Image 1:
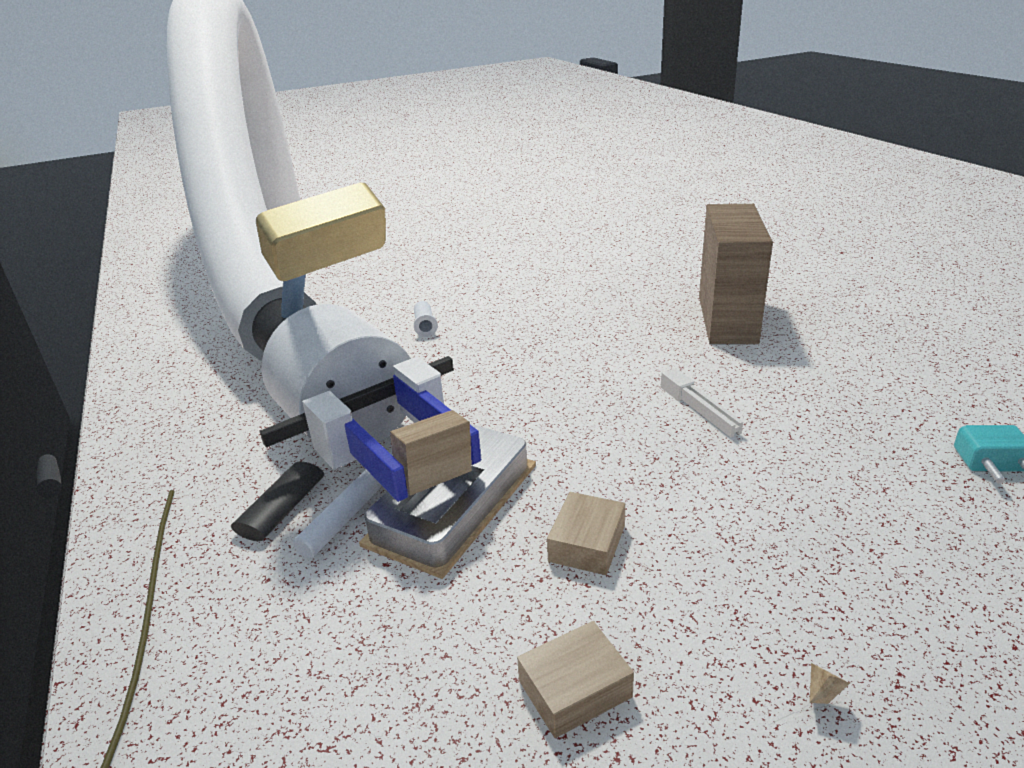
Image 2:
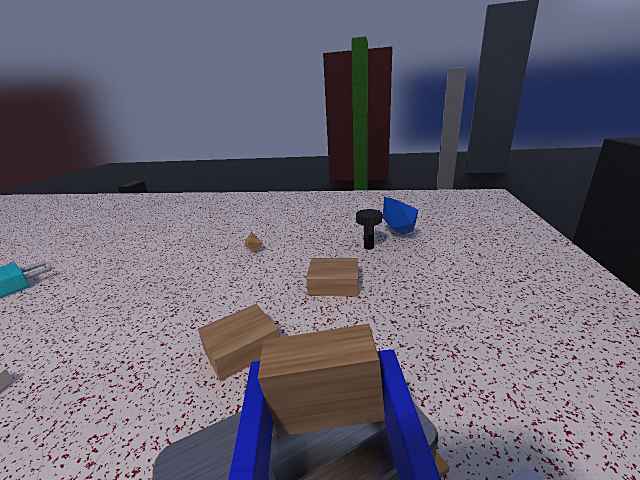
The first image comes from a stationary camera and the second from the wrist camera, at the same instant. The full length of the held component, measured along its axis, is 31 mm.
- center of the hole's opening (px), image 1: [440, 488]
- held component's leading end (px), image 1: [433, 476]
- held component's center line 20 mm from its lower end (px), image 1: [431, 444]
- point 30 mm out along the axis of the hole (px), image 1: [434, 443]
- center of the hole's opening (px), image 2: [322, 425]
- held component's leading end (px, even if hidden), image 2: [329, 407]
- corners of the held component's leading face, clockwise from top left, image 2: [282, 397], [374, 382], [383, 420], [280, 435]
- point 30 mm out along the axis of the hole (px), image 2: [317, 369]
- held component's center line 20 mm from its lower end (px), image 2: [321, 371]
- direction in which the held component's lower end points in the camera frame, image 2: [0.15, 0.88, 0.45]
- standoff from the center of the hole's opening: 9.7 mm
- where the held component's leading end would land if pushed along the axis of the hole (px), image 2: [331, 425]
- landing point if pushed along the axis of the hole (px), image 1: [435, 490]

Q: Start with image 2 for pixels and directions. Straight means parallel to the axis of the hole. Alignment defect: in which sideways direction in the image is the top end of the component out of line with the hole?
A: Left

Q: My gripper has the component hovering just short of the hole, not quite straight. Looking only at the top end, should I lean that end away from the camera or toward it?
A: Away from the camera.

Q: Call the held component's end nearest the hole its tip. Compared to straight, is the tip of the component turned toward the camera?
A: No

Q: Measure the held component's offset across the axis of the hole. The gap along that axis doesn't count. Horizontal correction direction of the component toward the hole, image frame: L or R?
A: L

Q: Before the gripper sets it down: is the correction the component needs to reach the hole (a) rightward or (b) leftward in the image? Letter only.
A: b

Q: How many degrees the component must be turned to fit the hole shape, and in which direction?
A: 24° counterclockwise

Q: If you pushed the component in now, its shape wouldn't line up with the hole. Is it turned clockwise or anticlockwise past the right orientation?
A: It's turned clockwise past it.

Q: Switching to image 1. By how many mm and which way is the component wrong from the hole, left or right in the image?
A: 2.9 mm left

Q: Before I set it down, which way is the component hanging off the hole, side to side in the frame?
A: Left

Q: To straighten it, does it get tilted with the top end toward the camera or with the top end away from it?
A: Top toward

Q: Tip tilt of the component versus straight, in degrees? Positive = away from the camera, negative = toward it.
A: -4°
